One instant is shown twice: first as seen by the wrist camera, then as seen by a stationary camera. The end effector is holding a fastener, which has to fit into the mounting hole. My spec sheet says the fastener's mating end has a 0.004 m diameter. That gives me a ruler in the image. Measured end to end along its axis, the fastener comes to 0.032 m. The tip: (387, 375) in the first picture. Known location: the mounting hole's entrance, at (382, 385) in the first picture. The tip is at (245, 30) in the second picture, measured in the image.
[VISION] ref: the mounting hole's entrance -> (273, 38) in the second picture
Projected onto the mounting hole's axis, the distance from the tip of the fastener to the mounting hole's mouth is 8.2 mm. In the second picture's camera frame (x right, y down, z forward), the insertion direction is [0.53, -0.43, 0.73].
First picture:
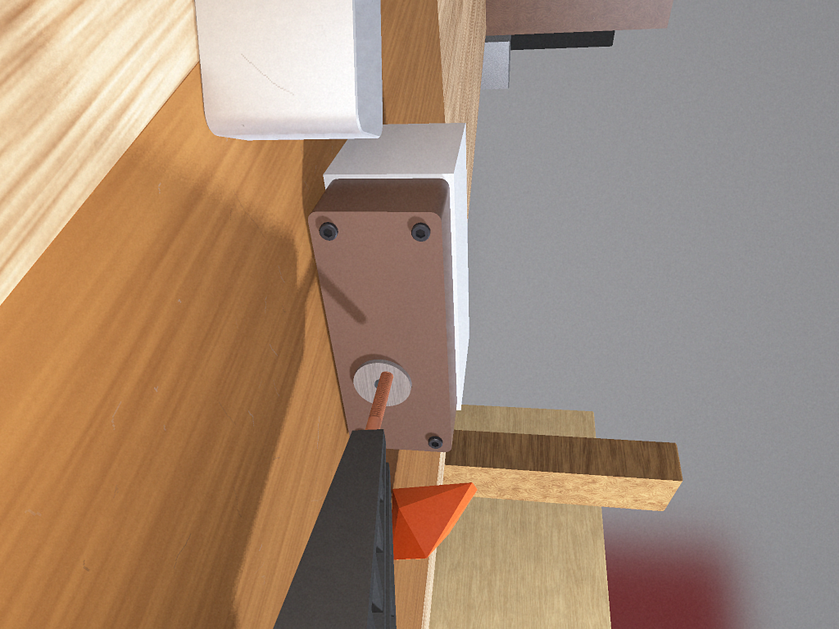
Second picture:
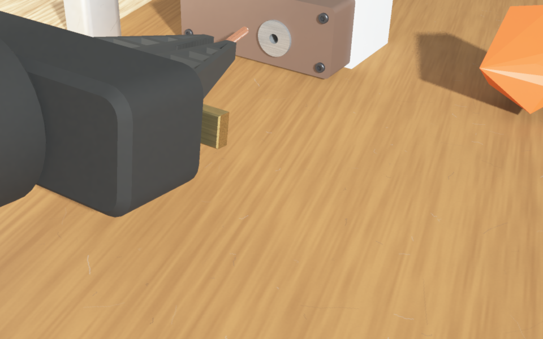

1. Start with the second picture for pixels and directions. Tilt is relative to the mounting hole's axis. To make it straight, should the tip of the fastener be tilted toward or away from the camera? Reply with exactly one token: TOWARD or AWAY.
TOWARD
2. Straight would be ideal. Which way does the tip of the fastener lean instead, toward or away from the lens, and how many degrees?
Away from the lens, 5°
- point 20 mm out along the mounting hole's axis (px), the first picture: (369, 431)
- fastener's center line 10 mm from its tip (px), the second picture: (235, 37)
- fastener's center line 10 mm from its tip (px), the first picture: (380, 401)
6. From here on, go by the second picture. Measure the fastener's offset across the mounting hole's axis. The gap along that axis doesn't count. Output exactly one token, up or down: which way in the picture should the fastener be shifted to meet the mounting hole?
down
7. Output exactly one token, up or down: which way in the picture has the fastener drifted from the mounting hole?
up
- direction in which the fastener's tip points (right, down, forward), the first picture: [0.16, -0.67, 0.72]
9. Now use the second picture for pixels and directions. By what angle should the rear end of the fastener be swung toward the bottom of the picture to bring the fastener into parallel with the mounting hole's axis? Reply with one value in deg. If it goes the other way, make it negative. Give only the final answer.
-5
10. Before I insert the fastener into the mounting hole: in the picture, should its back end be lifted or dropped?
Lifted
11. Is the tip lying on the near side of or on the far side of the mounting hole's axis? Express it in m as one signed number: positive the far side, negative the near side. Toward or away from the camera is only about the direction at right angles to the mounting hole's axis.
0.007
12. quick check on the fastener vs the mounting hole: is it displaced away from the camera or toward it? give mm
away from the camera, 7 mm
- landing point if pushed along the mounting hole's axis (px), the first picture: (392, 357)
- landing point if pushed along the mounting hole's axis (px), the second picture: (254, 25)
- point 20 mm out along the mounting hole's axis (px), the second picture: (251, 50)
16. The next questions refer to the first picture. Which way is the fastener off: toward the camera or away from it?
Toward the camera, 12 mm.
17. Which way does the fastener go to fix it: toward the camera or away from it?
Away from the camera, 12 mm.
